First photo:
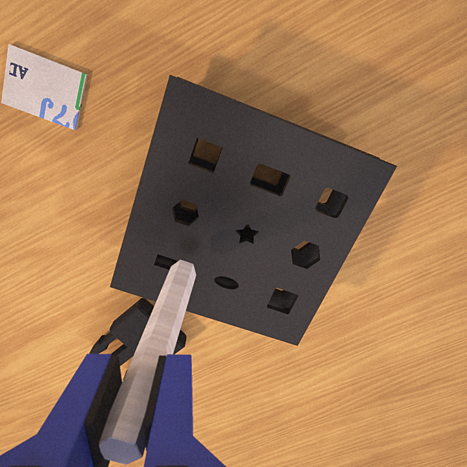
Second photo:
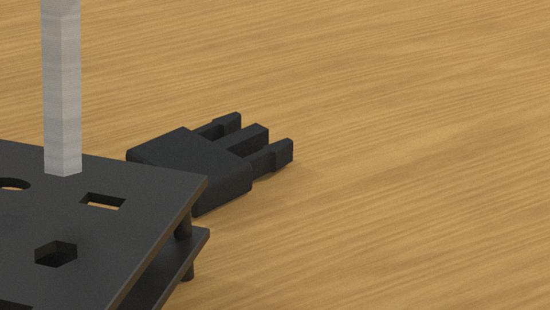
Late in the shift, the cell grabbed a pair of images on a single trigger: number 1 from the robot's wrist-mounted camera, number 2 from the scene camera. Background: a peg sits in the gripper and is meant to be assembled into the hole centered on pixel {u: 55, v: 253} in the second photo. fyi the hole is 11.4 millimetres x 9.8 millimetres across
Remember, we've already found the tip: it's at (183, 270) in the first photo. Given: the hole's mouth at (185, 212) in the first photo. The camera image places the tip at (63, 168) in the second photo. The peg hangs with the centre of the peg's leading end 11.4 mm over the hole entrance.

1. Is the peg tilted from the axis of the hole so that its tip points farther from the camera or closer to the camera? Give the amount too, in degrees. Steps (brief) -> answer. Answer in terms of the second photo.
Tip at (63, 168)
30 mm back along its center line: (61, 50)
If it were straight, that would be at (49, 55)
The difference has a component of 4.6 px farther from the camera
At about 1.79 px/mm, that's 4.6 / 1.79 = 2.6 mm
Its back end leans asin(2.6 / 30) = 5° that way, so its tip points closer to the camera
=> 5 deg closer
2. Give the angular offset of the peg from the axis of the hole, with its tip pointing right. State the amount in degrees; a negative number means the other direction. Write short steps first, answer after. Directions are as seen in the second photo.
Tip at (63, 168)
30 mm back along its center line: (61, 50)
If it were straight, that would be at (49, 55)
The difference has a component of 12.6 px right
At about 4.44 px/mm, that's 12.6 / 4.44 = 2.8 mm
Its back end leans asin(2.8 / 30) = 5° that way, so its tip points left
=> -5
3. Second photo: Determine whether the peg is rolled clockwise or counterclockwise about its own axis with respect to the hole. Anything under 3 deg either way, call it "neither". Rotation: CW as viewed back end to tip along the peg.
neither
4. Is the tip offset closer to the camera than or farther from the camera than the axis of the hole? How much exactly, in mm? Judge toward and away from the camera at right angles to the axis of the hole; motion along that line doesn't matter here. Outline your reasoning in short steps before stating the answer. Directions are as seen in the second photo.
The second photo: tip at (63, 168), hole at (55, 253)
The first photo: tip at (183, 270), hole at (185, 212)
Let g be the gap along the axis, d the offset away from the second photo's camera, and s the offset to the right in the second photo
s ≈ 4.2 mm
In the second photo it looks 20.2 mm out along the axis: 0.82 g + 0.57 d - 0.01 s = 20.2
In the first photo it looks 7.4 mm across the axis (right is positive): 0.57 d - 0.82 s = 7.4
Solving: g = 11.5 mm, d = 19.0 mm
=> 19.0 mm farther
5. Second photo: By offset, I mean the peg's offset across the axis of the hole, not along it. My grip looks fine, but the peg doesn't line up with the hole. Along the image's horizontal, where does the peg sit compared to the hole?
To the right of it.
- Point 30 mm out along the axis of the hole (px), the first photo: (173, 243)
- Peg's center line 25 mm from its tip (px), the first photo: (168, 314)
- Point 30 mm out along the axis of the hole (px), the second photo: (40, 141)
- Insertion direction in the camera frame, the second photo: [0.00, 0.86, 0.51]
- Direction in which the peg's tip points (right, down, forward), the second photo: [-0.07, 0.91, 0.41]
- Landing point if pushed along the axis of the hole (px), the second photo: (67, 208)
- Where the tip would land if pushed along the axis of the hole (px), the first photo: (187, 257)
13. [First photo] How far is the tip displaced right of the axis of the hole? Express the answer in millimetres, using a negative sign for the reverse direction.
6.2
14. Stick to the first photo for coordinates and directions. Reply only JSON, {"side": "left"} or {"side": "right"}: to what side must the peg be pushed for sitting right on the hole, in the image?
{"side": "left"}
